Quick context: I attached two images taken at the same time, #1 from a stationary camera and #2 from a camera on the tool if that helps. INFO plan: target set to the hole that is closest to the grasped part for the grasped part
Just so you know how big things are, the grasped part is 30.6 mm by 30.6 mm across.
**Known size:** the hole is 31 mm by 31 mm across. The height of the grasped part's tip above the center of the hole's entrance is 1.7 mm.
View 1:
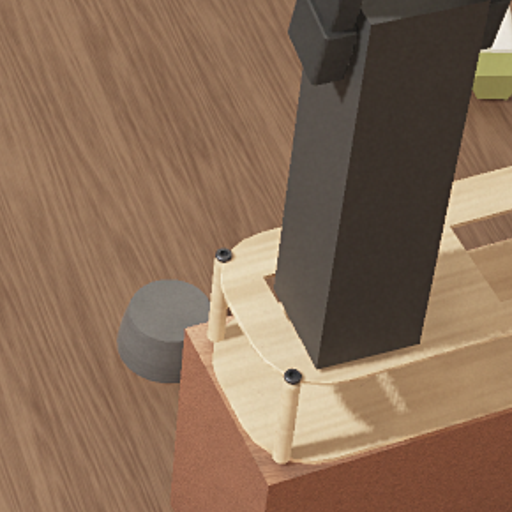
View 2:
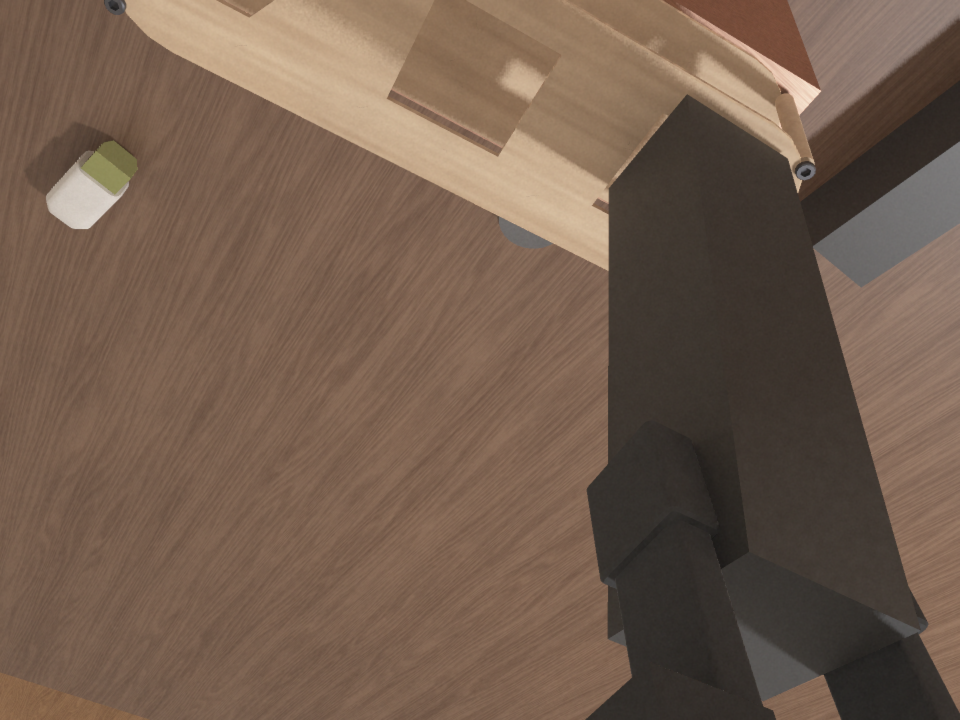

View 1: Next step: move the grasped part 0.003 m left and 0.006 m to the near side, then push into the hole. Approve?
No. That move goes the wrong way. Turn the grasped part 2 deg counterclockwise, as seen from its rear end. Shift the grasped part 0.003 m left and 0.006 m to the far side. Then guide it straight in.
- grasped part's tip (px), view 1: [345, 316]
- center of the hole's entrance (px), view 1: [336, 301]
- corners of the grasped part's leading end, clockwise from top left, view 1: [273, 288], [374, 264], [419, 344], [316, 370]
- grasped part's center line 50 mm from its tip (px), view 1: [367, 188]
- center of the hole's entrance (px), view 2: [676, 189]
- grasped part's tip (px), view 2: [695, 173]
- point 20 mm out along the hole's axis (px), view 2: [681, 236]
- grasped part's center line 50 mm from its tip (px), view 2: [713, 305]
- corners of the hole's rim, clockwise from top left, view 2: [663, 112], [766, 171], [688, 256], [591, 205]
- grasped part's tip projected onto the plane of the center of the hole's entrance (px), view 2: [695, 170]
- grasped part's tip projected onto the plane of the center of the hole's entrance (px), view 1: [345, 320]
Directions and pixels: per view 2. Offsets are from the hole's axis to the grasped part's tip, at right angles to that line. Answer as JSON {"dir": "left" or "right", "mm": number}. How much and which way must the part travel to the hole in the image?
{"dir": "left", "mm": 5}
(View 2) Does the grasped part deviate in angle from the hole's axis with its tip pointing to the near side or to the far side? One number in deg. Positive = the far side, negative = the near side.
0
